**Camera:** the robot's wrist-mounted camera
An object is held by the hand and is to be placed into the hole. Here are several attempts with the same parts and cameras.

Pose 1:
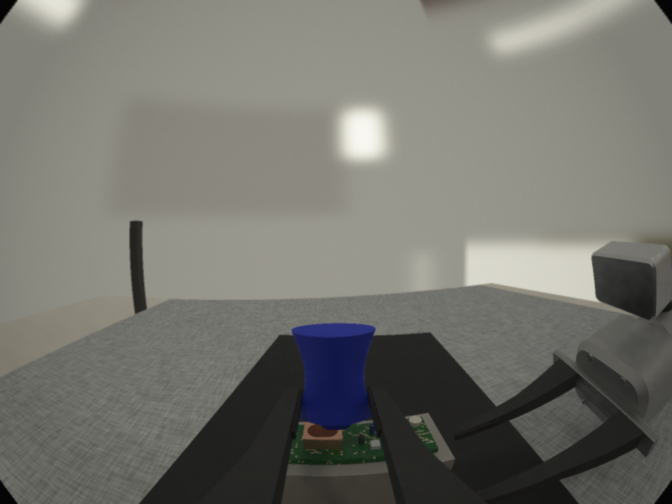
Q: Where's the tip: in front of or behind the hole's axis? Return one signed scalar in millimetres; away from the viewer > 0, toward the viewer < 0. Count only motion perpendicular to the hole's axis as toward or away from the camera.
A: -7.9

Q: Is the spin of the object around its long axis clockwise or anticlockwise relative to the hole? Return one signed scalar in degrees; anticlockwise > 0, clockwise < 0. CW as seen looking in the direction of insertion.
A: 0.0

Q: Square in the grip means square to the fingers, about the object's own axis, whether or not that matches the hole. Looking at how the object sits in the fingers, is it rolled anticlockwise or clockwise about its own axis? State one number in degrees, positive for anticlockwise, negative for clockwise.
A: 0.0

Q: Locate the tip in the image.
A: (335, 423)

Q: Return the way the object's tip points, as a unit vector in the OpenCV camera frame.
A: [0.02, 1.00, -0.01]

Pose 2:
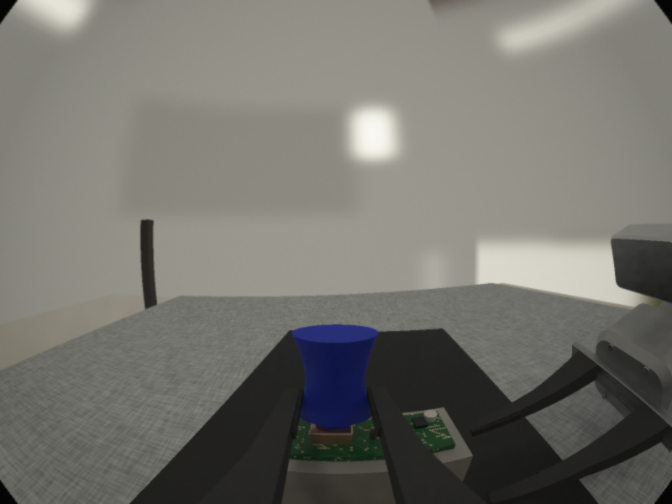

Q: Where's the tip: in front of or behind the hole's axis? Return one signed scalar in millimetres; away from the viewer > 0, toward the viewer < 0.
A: -0.4

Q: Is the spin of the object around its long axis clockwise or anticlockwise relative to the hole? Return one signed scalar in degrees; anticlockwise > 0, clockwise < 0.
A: 2.6

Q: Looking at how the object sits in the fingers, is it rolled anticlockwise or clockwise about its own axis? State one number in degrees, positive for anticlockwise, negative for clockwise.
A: 0.0

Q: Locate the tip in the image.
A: (335, 422)

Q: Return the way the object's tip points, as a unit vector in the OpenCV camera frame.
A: [0.00, 1.00, 0.07]
